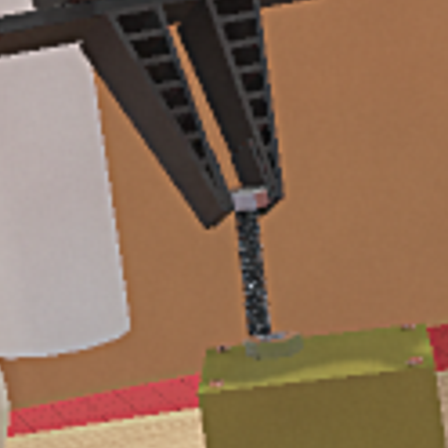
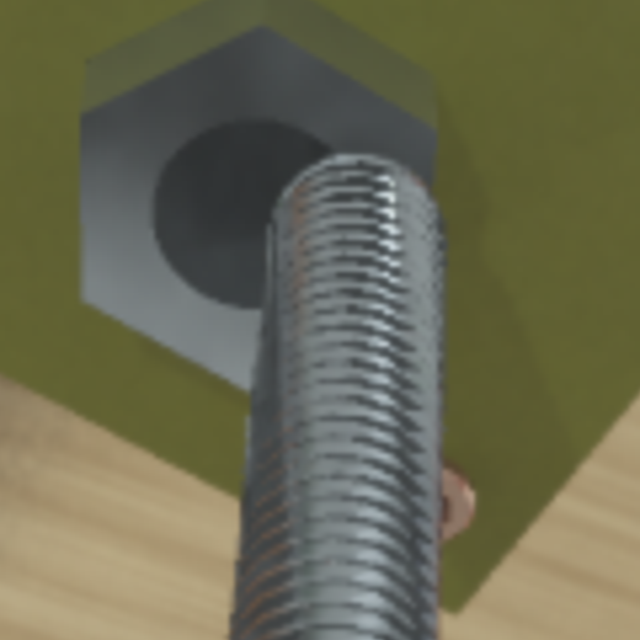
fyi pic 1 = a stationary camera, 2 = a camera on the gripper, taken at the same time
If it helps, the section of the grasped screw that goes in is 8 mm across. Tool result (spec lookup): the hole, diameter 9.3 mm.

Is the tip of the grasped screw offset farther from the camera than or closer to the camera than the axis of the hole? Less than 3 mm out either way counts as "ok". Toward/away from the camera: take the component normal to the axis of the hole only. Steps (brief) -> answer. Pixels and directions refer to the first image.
The first image: tip at (259, 334), hole at (272, 336)
The second image: tip at (357, 232), hole at (256, 216)
Let g be the gap along the axis, d the offset away from the first image's camera, and s the offset to the right in the first image
s ≈ -3.9 mm
In the first image it looks 0.9 mm out along the axis: 0.98 g + 0.22 d = 0.9
In the second image it looks 0.5 mm out along the axis: 0.48 g + 0.78 d - 0.4 s = 0.5
Solving: g = 1.4 mm, d = -2.2 mm
So: ok
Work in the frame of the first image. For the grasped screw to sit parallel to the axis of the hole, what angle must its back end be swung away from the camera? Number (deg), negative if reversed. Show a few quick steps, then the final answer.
If it were straight, the grasped screw would be seen about 77° from end-on
It's seen about 78° from end-on
Its back end leans 78 - 77 = 1° farther from the camera, so its tip points closer to the camera
So: -1
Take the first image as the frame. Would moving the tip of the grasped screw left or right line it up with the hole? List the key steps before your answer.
Tip at (259, 334), hole at (272, 336)
Gap along the axis ≈ 1.4 mm
Pushed straight in, it lands at (260, 339)
Its miss has a component of 12.7 px left
Scale that way ≈ 3.23 px/mm
Offset = 12.7 / 3.23 = 3.9 mm
So: Right
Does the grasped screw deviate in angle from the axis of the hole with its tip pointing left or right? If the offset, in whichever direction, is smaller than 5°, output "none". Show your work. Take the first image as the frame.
Tip at (259, 334)
30 mm back along its center line: (249, 239)
If it were straight, that would be at (245, 239)
The difference has a component of 3.3 px right
At about 3.24 px/mm, that's 3.3 / 3.24 = 1.0 mm
Its back end leans asin(1.0 / 30) = 2° that way, so its tip points left
So: none
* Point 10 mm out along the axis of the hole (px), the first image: (268, 304)
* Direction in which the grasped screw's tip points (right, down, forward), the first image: [0.12, 0.99, 0.06]
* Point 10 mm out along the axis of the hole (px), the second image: (252, 334)
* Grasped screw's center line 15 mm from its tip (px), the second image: (347, 416)
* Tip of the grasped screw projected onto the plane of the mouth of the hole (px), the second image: (357, 216)
